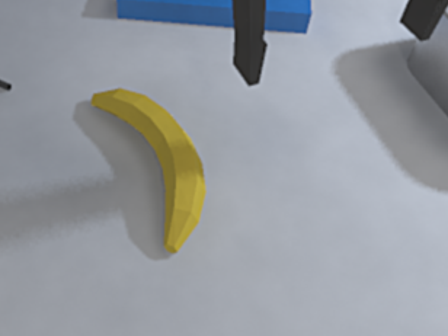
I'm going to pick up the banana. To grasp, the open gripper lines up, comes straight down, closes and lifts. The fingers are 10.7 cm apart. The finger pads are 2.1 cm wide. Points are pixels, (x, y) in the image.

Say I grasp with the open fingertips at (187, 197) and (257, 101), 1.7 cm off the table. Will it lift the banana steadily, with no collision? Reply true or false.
false
